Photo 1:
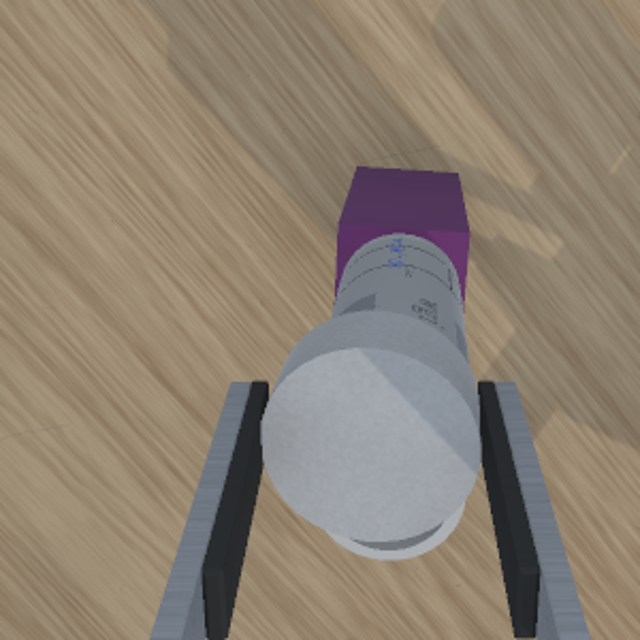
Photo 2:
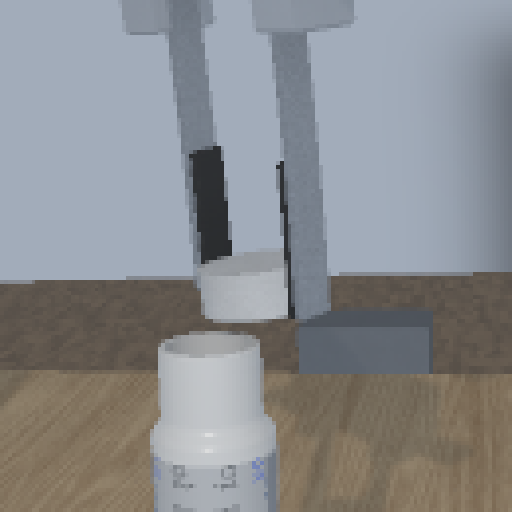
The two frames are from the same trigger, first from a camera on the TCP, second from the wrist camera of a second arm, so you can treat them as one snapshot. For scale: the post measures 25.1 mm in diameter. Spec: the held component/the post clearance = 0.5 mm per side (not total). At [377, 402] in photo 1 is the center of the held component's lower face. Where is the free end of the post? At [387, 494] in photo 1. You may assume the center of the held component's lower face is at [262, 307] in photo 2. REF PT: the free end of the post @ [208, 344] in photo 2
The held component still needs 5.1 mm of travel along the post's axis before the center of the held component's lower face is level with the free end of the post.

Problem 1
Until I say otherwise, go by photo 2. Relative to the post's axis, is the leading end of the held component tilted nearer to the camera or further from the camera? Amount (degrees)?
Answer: nearer, 1°

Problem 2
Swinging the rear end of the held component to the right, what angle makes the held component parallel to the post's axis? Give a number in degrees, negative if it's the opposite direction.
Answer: 4

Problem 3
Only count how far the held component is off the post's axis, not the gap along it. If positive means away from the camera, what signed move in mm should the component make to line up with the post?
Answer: -12.8 mm

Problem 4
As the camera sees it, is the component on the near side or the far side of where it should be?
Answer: the far side
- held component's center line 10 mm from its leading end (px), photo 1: [370, 441]
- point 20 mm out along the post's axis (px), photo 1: [381, 583]
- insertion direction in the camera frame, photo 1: [0.04, -0.23, 0.97]
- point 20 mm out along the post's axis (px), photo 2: [202, 261]
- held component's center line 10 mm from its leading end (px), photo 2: [257, 267]
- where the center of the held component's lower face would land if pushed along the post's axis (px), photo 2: [263, 327]
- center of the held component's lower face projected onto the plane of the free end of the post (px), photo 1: [379, 385]

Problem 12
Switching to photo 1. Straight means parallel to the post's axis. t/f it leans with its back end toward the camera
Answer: false

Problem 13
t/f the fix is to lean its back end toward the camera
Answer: true

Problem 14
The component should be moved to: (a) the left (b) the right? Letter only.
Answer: b

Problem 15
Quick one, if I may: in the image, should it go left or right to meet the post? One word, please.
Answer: right
